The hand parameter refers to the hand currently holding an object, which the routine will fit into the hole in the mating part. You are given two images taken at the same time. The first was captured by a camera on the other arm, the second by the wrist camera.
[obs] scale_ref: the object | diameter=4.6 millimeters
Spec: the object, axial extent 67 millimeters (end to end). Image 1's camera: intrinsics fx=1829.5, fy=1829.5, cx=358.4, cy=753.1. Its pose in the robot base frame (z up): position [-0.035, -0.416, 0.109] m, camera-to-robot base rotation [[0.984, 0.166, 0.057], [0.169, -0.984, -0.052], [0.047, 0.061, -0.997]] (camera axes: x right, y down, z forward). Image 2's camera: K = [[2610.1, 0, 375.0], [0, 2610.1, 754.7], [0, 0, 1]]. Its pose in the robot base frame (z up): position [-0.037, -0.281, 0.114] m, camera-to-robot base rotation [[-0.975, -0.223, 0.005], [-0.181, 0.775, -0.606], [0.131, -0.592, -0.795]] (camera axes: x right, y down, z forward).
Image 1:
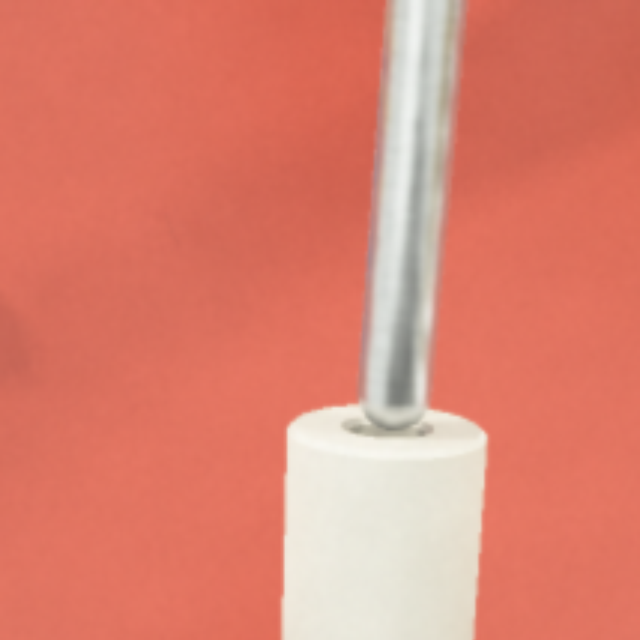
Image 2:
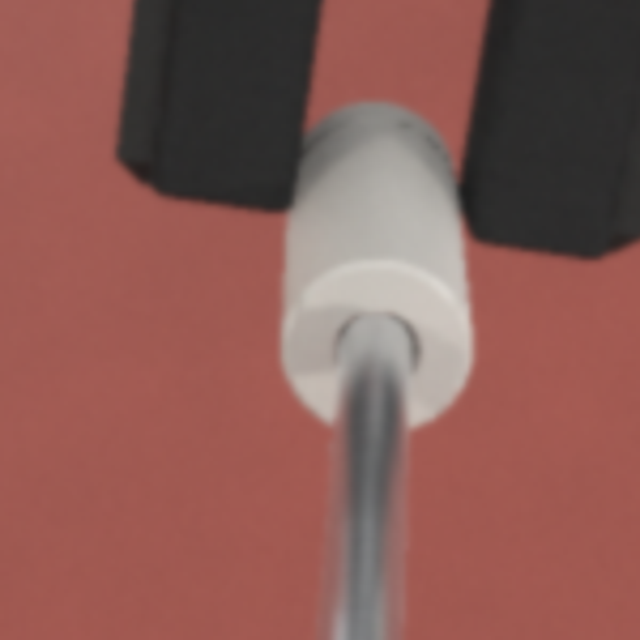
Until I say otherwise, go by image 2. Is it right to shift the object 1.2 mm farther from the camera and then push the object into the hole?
Yes. It's already straight, so go ahead.
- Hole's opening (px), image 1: x=387, y=427
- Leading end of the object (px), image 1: x=391, y=429
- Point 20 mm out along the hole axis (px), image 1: x=403, y=79
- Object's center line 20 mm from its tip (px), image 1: x=420, y=78
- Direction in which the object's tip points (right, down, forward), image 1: [-0.07, 0.91, 0.40]
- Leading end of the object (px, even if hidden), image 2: x=376, y=335
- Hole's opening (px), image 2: x=376, y=352
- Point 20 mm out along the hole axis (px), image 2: x=380, y=495
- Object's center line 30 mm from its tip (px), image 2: x=363, y=559
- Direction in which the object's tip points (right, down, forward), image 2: [0.02, -0.54, 0.84]
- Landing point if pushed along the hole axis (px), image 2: x=376, y=334
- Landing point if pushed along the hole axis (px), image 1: x=391, y=432
